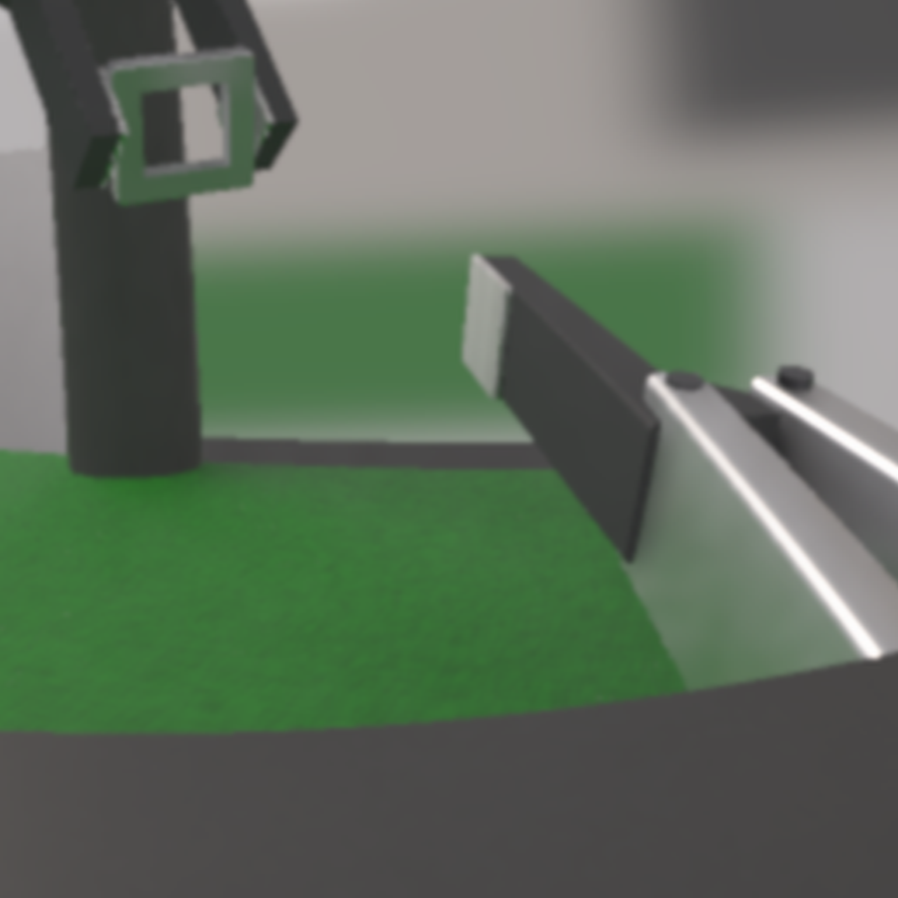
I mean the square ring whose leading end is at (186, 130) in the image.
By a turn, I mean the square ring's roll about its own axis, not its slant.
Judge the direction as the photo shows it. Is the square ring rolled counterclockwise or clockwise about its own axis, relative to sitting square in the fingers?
counterclockwise
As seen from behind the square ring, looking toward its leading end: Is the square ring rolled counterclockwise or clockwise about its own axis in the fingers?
clockwise
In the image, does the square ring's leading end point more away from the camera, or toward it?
toward
